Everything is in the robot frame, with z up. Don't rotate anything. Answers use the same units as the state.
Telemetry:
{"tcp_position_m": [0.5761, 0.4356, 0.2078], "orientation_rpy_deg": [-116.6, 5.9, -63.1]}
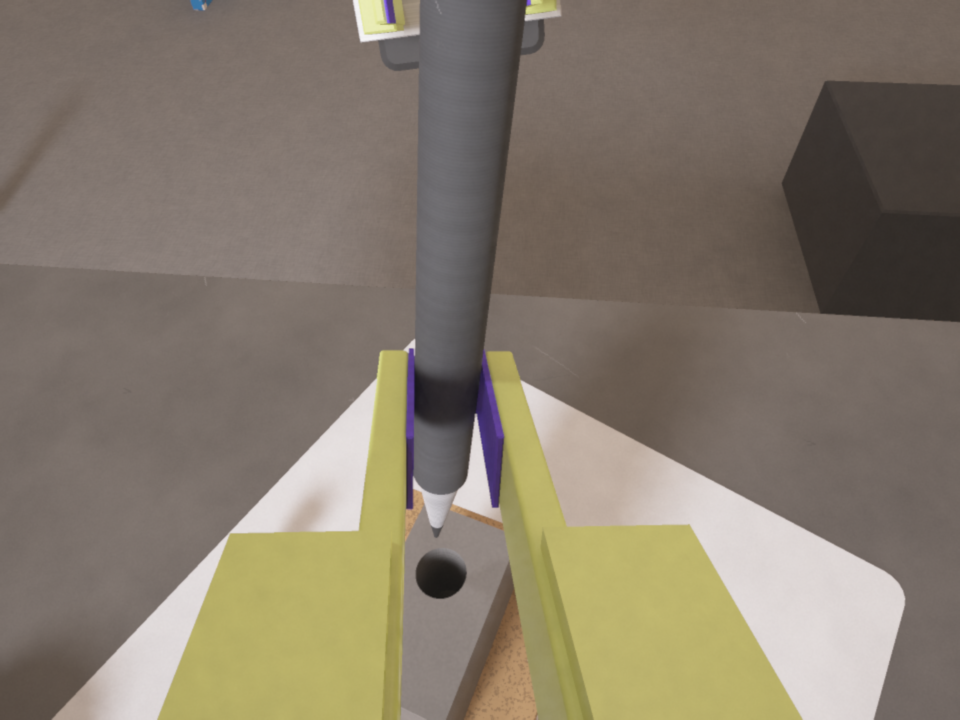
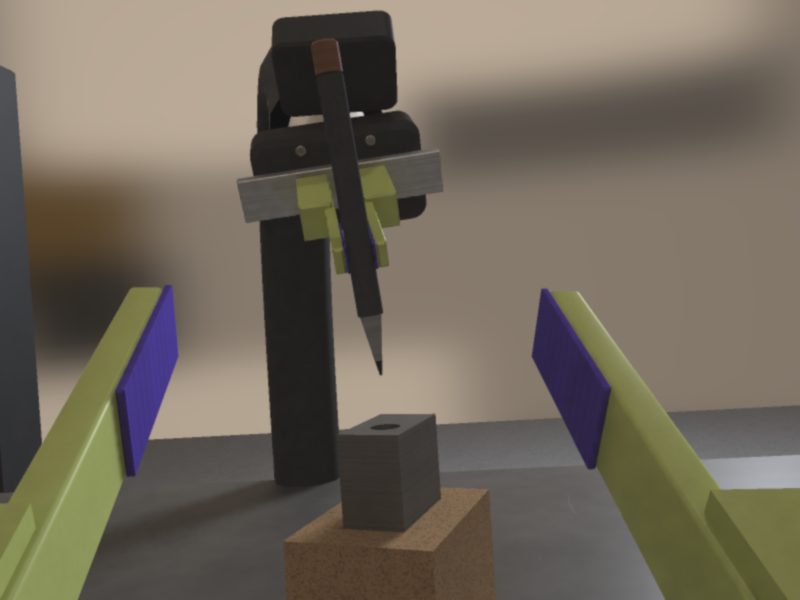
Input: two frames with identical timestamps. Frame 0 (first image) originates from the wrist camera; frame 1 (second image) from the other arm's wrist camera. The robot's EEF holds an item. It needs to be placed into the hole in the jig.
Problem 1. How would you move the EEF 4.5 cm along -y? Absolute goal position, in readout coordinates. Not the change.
[0.5761, 0.3906, 0.2078]

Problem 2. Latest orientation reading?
[-116.6, 5.9, -63.1]
